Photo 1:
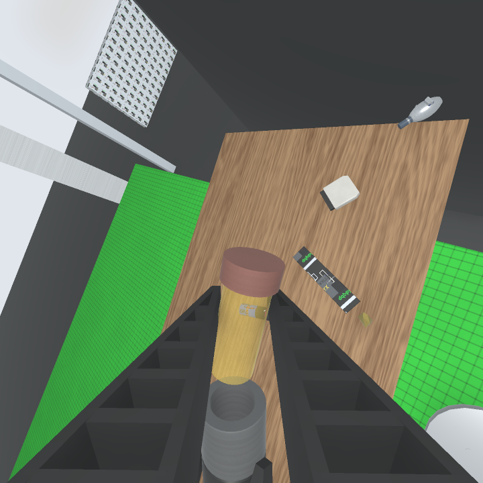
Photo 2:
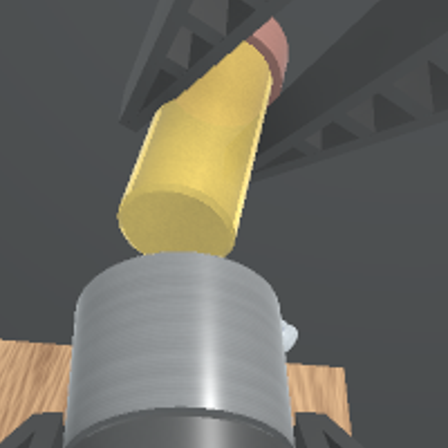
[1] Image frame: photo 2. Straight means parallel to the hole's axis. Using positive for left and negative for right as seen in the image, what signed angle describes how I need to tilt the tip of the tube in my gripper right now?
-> -12.9°

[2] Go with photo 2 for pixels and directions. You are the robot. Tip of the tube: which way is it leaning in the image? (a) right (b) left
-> b
